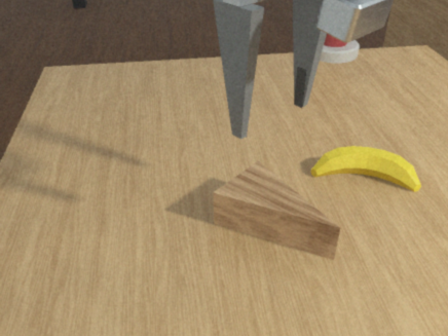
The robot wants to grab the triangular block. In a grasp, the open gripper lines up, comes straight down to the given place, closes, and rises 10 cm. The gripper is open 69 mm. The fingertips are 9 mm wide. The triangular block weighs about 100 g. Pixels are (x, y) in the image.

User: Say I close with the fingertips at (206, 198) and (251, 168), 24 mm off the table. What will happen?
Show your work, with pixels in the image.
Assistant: Way in: clear.
Between the pads: nothing. They close 5 mm to the side of it.
Answer: The fingers miss it, and close on air.
